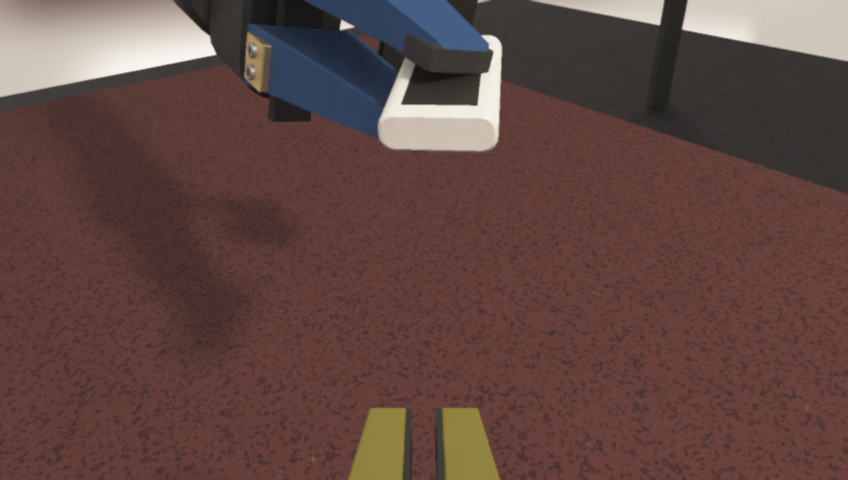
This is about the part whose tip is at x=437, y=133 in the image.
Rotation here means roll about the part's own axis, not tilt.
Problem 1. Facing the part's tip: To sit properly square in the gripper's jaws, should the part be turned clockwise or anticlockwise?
Clockwise
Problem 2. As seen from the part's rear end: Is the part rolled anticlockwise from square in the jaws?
No
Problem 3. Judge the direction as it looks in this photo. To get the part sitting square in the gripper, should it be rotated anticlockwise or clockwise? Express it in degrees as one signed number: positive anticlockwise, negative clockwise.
-14
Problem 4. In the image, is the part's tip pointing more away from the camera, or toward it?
Toward
